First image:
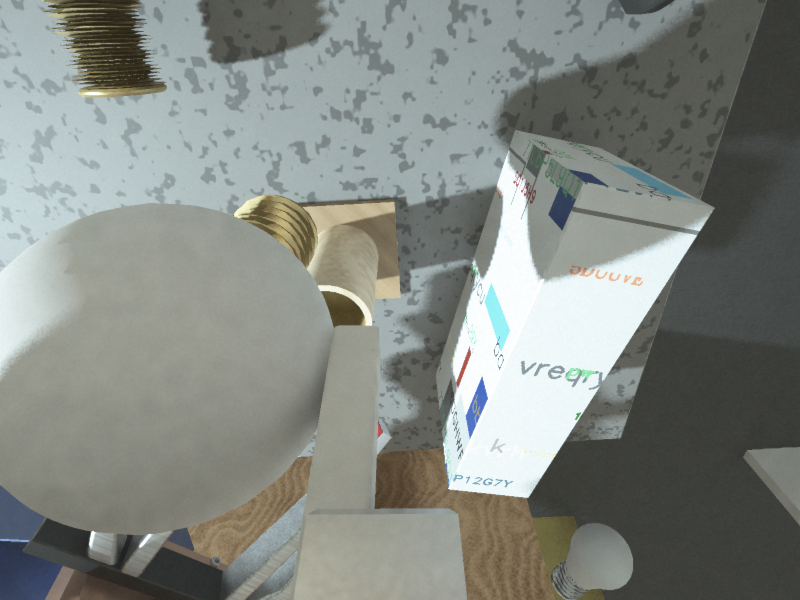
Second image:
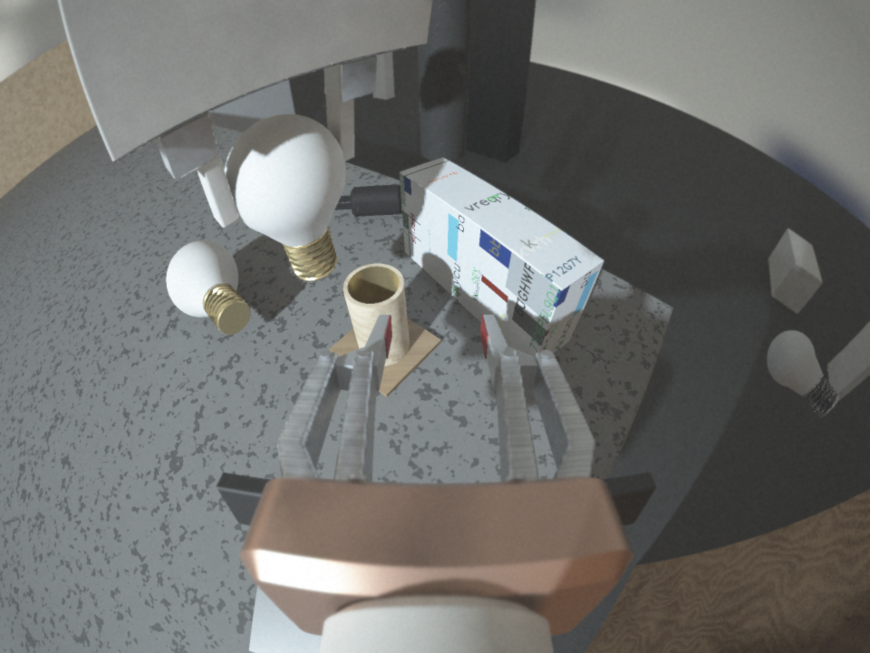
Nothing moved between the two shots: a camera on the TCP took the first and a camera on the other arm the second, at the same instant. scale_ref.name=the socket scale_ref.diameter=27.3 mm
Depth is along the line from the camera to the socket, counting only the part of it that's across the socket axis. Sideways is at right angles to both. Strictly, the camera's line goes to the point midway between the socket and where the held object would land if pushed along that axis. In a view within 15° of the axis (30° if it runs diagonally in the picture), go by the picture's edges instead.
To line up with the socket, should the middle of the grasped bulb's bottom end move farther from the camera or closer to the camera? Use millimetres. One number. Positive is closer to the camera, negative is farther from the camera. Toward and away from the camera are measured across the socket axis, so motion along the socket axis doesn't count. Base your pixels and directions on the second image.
+25

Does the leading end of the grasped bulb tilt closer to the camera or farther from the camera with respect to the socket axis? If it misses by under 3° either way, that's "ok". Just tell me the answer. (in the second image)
ok

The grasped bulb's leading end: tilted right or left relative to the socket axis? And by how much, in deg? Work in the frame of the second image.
3° right

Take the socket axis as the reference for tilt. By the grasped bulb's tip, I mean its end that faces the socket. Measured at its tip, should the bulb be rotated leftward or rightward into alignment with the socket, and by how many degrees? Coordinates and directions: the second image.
Leftward, 3°
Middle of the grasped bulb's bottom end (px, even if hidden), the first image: (278, 233)
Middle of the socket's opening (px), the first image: (328, 322)
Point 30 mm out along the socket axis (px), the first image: (313, 381)
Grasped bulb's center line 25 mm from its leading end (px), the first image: (249, 271)
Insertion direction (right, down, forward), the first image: [0.00, -0.54, 0.84]
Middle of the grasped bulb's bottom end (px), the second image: (316, 265)
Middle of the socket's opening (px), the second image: (373, 284)
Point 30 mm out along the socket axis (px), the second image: (365, 238)
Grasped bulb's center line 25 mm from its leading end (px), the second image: (303, 231)
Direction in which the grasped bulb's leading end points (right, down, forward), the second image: [0.04, 0.59, 0.81]
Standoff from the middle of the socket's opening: 1 mm
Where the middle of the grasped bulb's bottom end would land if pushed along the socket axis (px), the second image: (316, 266)
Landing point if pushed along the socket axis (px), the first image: (279, 232)
